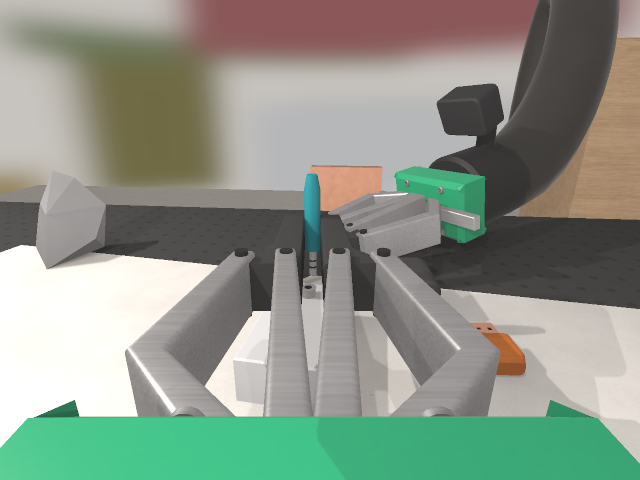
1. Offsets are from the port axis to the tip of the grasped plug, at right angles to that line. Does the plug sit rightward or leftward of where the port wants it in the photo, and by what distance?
Rightward, 2 mm
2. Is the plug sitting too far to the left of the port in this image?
No
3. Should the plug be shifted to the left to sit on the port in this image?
Yes
